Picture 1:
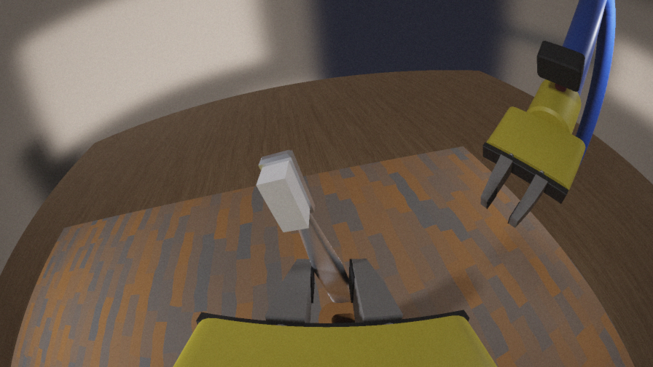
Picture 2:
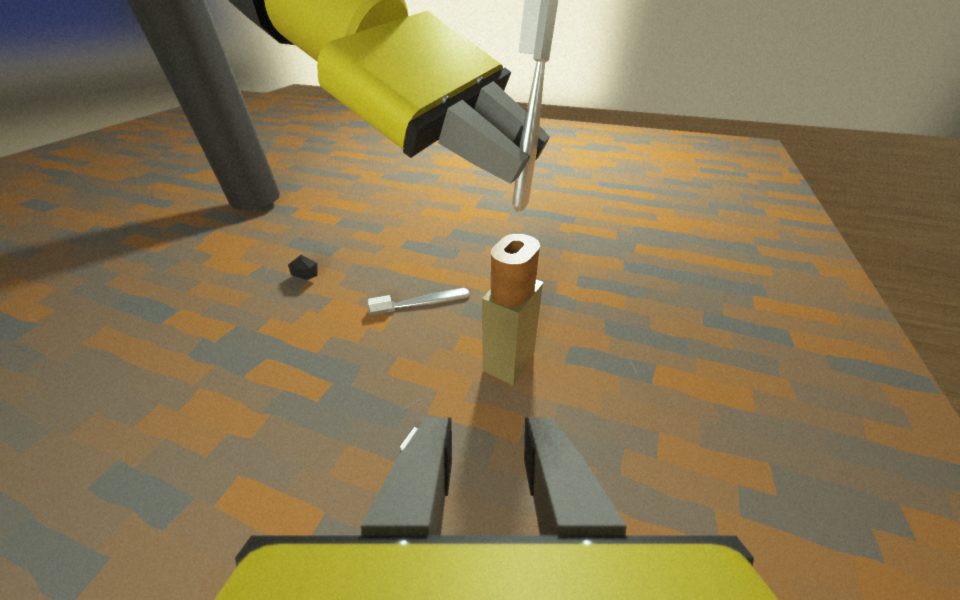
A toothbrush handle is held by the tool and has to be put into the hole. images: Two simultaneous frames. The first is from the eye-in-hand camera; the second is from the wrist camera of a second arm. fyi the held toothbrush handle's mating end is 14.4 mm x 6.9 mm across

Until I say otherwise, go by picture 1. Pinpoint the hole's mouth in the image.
(344, 319)
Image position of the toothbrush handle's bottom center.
(344, 299)
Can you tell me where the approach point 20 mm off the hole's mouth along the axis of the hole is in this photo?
(342, 309)
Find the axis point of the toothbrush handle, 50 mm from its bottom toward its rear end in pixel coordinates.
(321, 253)
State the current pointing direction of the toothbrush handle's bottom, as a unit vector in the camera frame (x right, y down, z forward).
[0.26, 0.76, 0.60]
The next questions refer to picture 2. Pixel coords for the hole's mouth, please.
(514, 246)
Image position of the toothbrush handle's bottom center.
(519, 209)
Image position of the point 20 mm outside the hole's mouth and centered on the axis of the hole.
(515, 220)
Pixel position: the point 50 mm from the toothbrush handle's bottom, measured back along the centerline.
(532, 119)
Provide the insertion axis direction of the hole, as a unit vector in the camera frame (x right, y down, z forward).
[0.01, 0.75, 0.66]
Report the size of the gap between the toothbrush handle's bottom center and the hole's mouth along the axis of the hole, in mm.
28.7 mm
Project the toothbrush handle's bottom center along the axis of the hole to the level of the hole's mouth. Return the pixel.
(517, 249)
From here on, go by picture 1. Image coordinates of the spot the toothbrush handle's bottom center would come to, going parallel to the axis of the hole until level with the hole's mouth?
(346, 316)
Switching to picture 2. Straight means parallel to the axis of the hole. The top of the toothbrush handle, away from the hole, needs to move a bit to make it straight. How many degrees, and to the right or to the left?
5° to the left
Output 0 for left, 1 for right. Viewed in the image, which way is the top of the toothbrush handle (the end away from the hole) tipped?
1
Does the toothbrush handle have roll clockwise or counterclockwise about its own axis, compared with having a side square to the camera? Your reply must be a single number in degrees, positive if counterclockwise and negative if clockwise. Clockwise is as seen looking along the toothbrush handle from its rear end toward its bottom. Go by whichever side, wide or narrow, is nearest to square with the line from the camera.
-24
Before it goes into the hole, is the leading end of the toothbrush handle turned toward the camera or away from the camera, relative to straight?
toward
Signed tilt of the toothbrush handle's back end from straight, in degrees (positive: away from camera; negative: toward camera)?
+9°
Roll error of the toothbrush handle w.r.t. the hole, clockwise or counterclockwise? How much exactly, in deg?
0°
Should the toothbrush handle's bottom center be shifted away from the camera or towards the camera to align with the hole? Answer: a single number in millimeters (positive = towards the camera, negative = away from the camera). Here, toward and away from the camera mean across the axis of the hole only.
-2.6
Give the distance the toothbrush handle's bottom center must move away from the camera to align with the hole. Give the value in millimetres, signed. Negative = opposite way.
2.6
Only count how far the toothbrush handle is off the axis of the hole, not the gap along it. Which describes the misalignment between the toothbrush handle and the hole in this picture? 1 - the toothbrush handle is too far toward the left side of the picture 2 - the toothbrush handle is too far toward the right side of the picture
2
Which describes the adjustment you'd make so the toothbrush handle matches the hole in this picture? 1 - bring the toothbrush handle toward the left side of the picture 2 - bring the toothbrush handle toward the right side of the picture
1
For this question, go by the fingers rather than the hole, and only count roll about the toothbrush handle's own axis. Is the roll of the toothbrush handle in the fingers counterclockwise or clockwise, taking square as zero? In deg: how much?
0°
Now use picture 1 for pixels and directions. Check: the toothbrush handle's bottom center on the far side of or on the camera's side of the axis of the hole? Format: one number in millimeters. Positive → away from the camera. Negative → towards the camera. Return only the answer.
2.8
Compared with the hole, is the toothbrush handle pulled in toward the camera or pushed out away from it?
Pushed out
